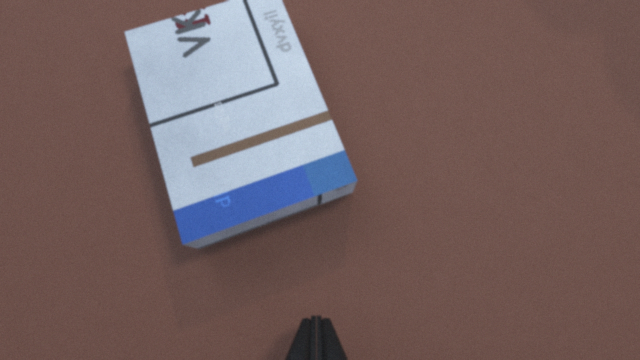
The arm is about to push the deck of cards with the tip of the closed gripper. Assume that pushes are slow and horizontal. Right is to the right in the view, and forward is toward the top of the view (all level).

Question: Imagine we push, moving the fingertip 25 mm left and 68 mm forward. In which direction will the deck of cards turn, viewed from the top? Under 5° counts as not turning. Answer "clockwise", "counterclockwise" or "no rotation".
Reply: no rotation

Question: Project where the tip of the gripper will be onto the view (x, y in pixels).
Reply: (248, 134)

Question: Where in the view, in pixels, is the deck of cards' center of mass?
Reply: (239, 112)

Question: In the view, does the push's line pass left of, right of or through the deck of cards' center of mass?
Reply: Through it

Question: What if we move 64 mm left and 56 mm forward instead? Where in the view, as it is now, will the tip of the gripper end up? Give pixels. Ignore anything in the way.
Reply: (137, 166)

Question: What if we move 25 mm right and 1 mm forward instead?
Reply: (396, 331)
